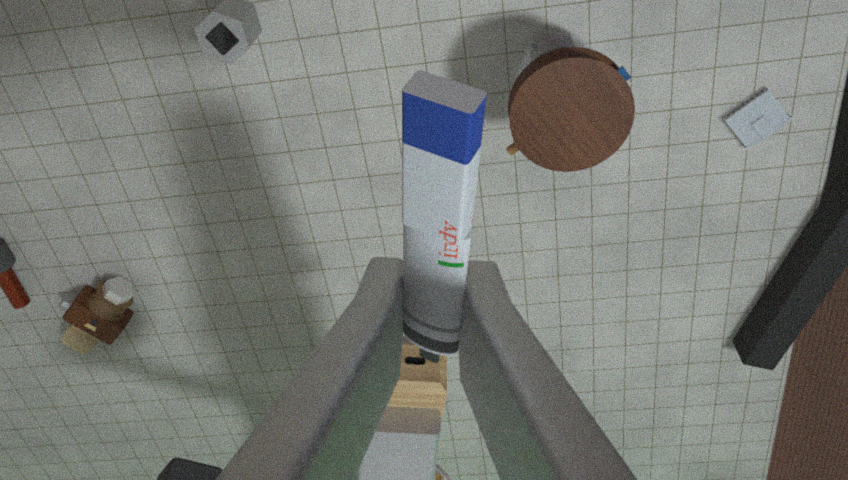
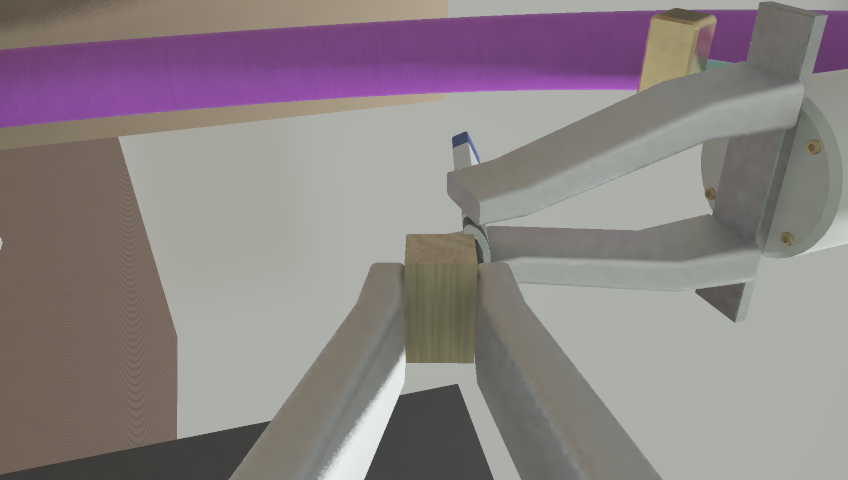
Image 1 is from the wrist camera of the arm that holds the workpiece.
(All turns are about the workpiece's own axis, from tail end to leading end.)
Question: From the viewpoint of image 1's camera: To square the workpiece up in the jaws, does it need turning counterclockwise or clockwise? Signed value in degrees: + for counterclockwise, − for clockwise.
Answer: 25

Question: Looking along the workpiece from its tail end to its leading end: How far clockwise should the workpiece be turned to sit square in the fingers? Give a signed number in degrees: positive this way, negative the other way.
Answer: -25

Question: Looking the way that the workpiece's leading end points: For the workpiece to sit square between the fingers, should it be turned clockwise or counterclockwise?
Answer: Counterclockwise

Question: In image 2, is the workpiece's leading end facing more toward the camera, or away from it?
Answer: Toward

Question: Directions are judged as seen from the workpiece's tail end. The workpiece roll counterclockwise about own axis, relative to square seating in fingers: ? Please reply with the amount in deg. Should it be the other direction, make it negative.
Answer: -25
